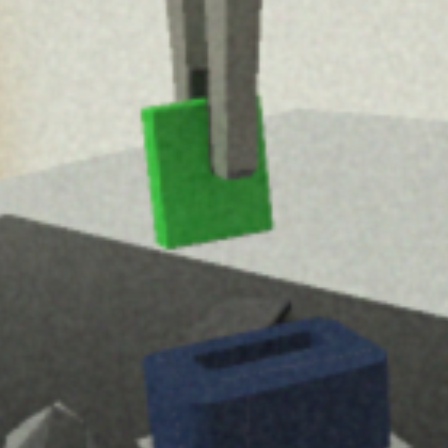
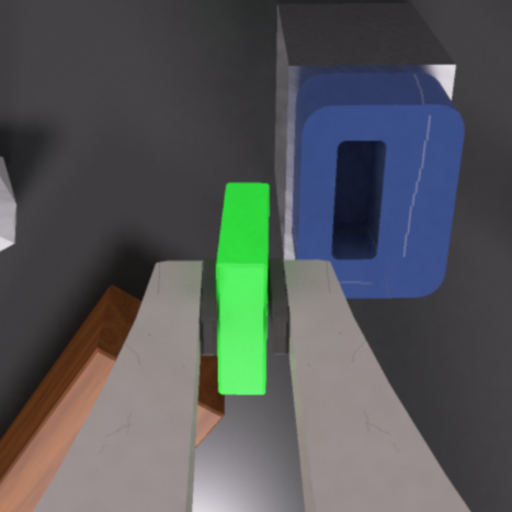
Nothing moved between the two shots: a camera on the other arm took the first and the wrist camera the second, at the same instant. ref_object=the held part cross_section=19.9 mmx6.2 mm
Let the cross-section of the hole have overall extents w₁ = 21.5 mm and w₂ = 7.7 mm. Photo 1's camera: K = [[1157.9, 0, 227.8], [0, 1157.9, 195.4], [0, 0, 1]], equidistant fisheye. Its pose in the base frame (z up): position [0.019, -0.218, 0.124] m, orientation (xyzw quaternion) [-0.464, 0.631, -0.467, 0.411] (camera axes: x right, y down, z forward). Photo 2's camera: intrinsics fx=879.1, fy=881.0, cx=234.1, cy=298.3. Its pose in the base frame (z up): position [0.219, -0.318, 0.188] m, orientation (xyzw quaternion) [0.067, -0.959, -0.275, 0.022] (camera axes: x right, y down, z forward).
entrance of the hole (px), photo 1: [260, 350]
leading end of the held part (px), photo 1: [215, 237]
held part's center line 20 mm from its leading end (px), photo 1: [202, 123]
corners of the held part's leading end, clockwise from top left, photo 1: [155, 244], [260, 225], [274, 230], [166, 250]
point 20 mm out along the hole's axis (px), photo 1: [251, 231]
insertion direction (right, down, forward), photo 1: [0.09, 0.97, 0.23]
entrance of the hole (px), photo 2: [357, 202]
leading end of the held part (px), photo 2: [247, 243]
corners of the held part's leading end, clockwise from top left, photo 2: [226, 181], [269, 182], [267, 300], [227, 299]
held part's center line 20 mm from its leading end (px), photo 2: [242, 316]
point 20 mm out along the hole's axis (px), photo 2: [375, 263]
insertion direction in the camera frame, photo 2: [0.00, -0.53, 0.85]
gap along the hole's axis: 14.8 mm
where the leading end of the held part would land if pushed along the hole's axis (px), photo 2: [246, 199]
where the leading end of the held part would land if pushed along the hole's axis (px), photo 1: [222, 318]
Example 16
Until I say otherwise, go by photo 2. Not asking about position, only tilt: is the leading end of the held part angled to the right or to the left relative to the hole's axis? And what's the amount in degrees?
right, 2.8 degrees
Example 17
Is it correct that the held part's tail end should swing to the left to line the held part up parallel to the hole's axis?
no
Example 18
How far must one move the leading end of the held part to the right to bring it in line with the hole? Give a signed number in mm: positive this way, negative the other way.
+17.9
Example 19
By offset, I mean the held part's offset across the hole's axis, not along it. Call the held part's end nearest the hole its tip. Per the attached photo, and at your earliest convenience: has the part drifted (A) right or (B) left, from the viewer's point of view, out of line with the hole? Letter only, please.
B
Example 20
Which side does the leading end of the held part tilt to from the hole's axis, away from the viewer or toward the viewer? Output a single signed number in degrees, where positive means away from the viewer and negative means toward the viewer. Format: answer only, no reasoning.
+0.5
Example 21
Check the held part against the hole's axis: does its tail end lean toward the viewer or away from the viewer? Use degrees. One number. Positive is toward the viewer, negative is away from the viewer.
+0.5
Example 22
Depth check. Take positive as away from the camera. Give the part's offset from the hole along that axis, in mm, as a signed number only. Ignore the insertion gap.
-3.8
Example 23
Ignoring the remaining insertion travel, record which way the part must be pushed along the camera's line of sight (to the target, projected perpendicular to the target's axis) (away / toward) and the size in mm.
Away, 3.8 mm
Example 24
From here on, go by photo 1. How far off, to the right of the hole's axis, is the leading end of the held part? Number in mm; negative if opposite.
-6.0
